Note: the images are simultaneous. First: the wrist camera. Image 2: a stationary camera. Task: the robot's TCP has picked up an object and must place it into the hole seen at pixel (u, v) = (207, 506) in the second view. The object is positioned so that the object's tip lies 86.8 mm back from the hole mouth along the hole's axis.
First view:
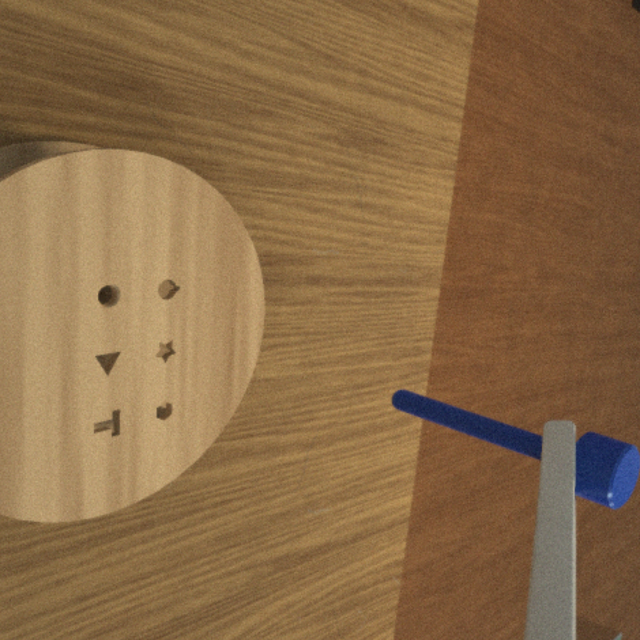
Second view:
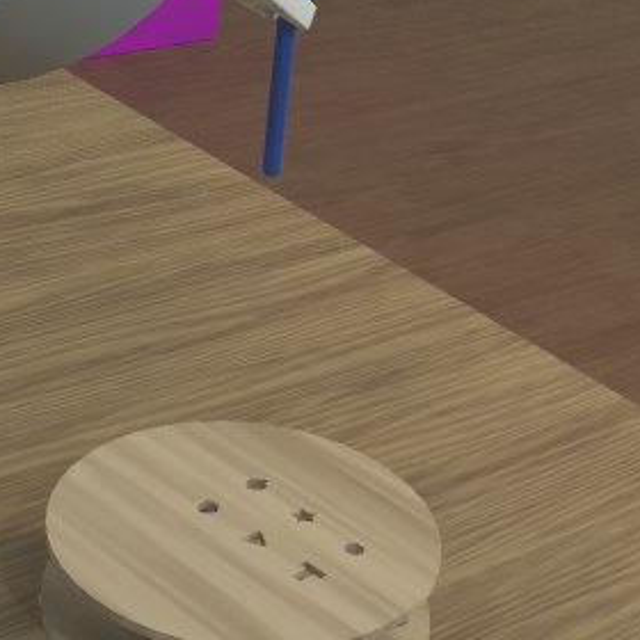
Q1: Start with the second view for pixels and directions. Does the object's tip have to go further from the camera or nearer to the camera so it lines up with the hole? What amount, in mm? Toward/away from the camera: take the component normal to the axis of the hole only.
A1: 3 mm further
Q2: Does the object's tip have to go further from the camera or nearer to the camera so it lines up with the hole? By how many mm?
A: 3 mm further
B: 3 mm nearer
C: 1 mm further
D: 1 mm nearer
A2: A
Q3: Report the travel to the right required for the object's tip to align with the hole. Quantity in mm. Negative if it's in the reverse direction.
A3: -6
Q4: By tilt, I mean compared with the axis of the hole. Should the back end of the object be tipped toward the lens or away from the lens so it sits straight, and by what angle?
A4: Away from the lens, 3°
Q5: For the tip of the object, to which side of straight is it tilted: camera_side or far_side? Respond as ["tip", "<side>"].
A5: ["tip", "far_side"]
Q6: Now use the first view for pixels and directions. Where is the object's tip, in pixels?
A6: [394, 397]
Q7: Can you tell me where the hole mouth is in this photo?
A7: [108, 295]
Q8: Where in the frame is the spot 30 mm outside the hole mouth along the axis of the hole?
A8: [192, 317]
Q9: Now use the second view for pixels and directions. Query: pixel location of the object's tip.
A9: [270, 176]
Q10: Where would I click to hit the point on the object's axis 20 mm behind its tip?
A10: [279, 93]
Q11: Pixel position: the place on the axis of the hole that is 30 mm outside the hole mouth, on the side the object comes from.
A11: [219, 394]
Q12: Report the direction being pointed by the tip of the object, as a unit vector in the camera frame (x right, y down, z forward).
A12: [-0.10, 0.91, 0.40]
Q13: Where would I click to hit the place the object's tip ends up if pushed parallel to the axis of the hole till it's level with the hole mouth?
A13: [232, 515]
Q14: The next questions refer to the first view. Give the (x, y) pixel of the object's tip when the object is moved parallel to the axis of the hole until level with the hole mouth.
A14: [117, 319]
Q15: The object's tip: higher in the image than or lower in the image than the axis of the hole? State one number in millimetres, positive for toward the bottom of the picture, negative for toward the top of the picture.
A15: 5
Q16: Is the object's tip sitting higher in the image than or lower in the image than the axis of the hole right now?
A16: Lower
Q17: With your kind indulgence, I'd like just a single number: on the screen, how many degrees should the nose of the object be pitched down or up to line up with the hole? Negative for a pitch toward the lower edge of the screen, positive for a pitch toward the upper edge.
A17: -3°
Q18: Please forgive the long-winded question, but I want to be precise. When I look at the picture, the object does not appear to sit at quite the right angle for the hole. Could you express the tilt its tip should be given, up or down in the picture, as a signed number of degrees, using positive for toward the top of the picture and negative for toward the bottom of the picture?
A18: -3°
